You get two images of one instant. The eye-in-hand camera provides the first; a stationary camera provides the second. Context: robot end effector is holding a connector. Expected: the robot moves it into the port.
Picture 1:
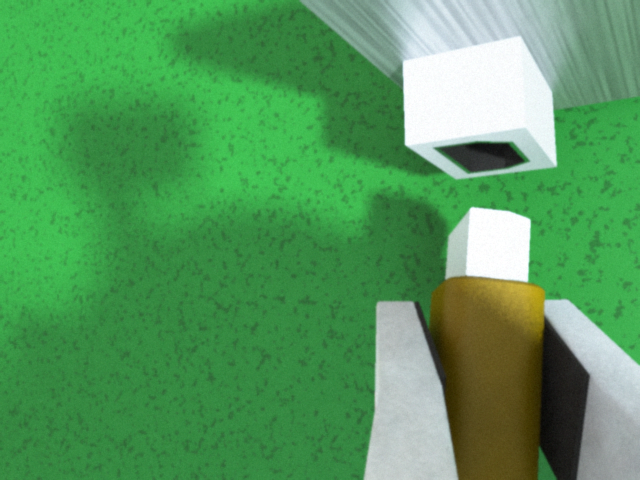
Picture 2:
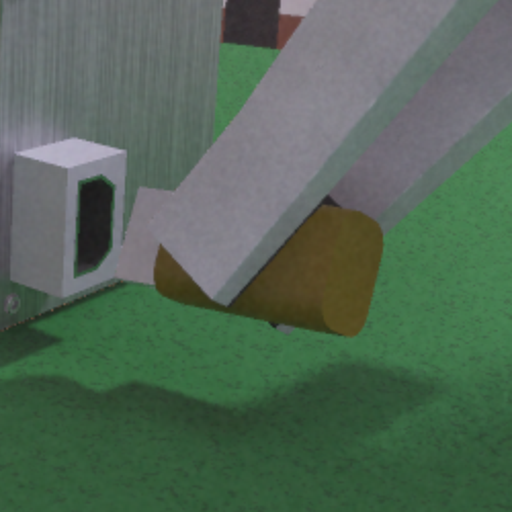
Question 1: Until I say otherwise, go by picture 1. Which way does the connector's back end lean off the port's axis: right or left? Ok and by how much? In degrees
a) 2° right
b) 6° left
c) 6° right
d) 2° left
b

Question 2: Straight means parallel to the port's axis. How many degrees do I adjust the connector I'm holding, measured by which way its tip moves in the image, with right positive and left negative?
-6°

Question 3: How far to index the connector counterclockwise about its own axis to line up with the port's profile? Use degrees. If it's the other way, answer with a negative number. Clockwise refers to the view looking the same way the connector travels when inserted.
28

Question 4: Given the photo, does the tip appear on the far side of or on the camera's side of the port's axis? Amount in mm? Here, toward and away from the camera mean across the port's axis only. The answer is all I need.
far side, 0.2 mm

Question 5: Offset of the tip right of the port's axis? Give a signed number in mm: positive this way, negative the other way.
-0.1

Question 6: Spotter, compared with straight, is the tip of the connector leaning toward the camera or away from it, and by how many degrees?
Away from the camera, 7°

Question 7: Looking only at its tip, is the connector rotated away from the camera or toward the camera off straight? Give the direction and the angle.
Away from the camera, 7°

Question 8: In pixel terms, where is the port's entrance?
[486, 156]

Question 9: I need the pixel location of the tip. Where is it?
[488, 225]

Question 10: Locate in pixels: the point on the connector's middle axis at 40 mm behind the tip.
[474, 470]

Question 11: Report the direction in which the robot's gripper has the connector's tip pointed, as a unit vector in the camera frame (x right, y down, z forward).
[0.11, -0.97, 0.23]

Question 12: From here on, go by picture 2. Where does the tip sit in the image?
[141, 238]

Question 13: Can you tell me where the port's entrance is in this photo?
[94, 223]

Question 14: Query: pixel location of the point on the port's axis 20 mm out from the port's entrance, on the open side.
[174, 247]

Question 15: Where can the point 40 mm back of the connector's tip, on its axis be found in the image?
[310, 266]

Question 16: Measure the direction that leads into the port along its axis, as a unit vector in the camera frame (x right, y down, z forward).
[-0.78, -0.19, 0.59]

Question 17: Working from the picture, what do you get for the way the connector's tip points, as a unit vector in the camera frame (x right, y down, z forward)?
[-0.74, -0.07, 0.67]

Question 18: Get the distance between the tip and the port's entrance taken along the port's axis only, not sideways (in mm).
11.9 mm

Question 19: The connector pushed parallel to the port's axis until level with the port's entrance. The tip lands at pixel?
[94, 224]

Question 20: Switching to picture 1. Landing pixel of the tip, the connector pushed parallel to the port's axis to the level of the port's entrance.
[485, 157]

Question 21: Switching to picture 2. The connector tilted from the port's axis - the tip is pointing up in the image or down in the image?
down
